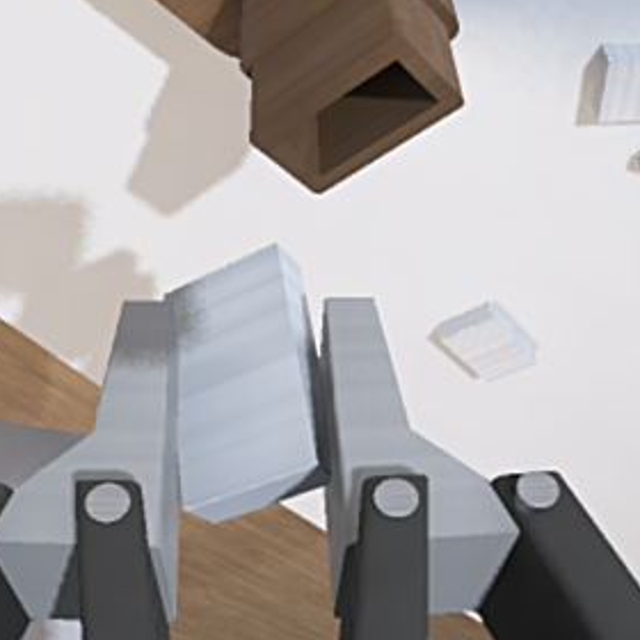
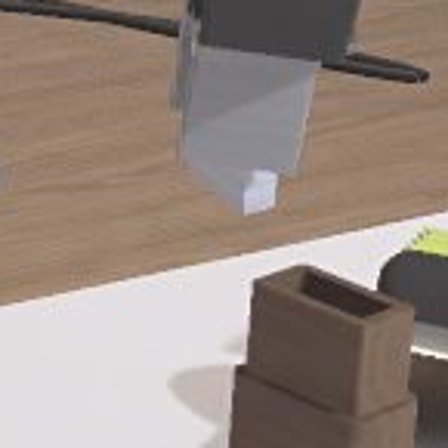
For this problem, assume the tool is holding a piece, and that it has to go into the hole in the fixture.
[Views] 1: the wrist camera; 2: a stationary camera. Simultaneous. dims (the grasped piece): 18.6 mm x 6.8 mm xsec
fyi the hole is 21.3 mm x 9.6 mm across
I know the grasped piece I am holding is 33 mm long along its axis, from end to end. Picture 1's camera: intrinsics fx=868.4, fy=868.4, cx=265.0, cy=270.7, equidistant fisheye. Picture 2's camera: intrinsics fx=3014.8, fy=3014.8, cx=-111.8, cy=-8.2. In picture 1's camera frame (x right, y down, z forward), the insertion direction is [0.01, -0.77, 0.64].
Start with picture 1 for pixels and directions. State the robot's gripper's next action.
Tilt the piece's back end 8 degrees to the left and 3 degrees toward the viewer, pivoting on its tip. Roll it 13 degrees anticlockwise, as seen from its back end. Shift the piece 18 mm to the right and 18 mm toward the viewer. Then slide it straight in.

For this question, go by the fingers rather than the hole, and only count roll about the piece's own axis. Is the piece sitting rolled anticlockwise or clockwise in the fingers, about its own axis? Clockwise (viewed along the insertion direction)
Anticlockwise

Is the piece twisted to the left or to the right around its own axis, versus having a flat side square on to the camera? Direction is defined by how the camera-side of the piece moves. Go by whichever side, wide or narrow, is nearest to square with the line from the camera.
Left
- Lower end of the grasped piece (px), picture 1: [230, 278]
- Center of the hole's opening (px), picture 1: [355, 121]
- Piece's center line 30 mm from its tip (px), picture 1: [259, 473]
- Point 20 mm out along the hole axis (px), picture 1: [365, 230]
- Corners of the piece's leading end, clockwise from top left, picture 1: [163, 292], [276, 240], [299, 264], [189, 313]
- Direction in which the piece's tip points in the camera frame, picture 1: [-0.14, -0.79, 0.59]
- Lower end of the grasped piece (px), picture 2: [231, 190]
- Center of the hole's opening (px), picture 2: [333, 294]
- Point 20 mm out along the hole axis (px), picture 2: [342, 191]
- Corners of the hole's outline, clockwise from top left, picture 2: [271, 282], [305, 270], [395, 306], [361, 318]
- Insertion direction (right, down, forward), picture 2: [-0.04, 0.96, 0.29]
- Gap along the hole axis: 13 mm
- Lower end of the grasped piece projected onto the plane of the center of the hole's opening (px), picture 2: [226, 254]
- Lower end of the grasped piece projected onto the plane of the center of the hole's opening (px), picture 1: [234, 211]
